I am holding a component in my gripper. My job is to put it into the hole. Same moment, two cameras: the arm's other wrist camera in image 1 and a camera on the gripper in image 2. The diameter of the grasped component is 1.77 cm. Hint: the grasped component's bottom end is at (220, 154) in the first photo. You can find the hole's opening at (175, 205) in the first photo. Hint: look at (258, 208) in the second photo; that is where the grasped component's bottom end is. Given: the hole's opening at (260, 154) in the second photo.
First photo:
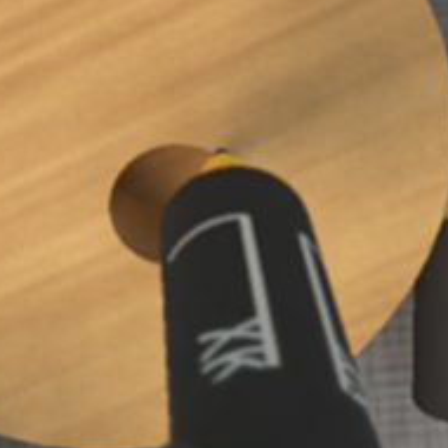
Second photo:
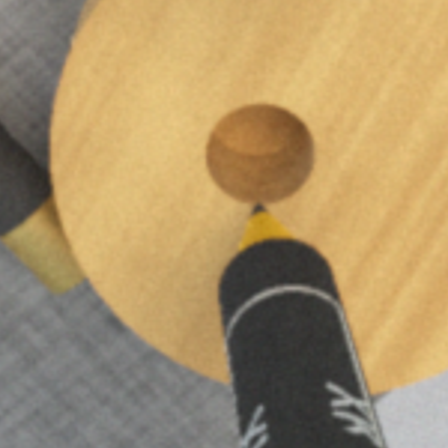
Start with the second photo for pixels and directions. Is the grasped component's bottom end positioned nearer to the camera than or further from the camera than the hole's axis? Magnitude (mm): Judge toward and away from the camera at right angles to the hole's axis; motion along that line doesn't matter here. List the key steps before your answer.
The second photo: leading end at (258, 208), hole at (260, 154)
The first photo: leading end at (220, 154), hole at (175, 205)
Let g be the gap along the axis, d the offset away from the second photo's camera, and s the offset to the right in the second photo
s ≈ -0.9 mm
In the second photo it looks 8.9 mm out along the axis: 0.39 g + 0.92 d = 8.9
In the first photo it looks -5.6 mm out along the axis: 0.41 g - 0.64 d - 0.65 s = -5.6
Solving: g = 0.0 mm, d = 9.7 mm
Final answer: 9.7 mm further
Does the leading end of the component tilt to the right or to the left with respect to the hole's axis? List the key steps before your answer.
Leading end at (258, 208)
50 mm back along its center line: (293, 364)
If it were straight, that would be at (266, 366)
The difference has a component of 26.7 px to the right
At about 7.38 px/mm, that's 26.7 / 7.38 = 3.6 mm
Its back end leans asin(3.6 / 50) = 4° that way, so its leading end points to the left
Final answer: Left
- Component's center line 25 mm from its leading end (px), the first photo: (233, 223)
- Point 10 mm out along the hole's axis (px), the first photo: (182, 236)
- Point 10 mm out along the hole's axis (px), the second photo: (262, 179)
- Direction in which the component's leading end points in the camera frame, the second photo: [-0.16, -0.32, 0.94]
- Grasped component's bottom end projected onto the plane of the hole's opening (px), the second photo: (258, 207)
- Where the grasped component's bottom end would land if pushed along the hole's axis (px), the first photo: (220, 153)
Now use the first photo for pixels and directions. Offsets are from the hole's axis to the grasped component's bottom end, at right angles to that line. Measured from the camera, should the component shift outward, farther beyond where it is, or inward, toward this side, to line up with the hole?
Outward
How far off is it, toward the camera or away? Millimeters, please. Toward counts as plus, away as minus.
+5.8 mm
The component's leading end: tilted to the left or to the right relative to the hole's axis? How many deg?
3° right
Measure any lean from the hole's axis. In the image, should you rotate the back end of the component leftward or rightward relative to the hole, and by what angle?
Rightward, 3°
